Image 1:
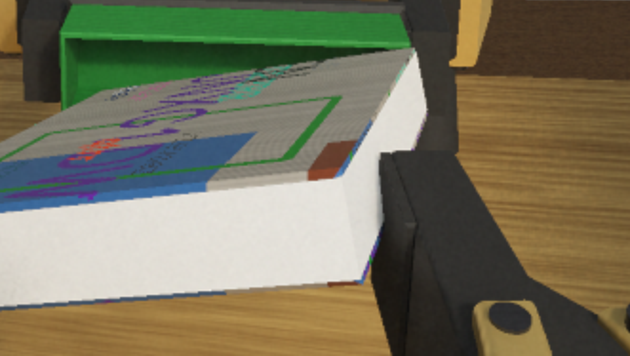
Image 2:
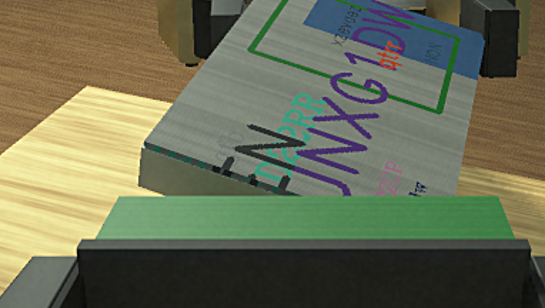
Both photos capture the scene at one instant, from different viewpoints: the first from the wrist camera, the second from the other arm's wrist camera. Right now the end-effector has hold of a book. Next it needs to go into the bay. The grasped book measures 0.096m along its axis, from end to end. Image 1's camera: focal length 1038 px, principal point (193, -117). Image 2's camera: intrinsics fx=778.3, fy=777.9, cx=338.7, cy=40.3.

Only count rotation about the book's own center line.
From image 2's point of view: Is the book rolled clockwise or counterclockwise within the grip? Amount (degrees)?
clockwise, 11°
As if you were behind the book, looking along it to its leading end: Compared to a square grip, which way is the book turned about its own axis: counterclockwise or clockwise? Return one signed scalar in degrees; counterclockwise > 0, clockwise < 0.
+11
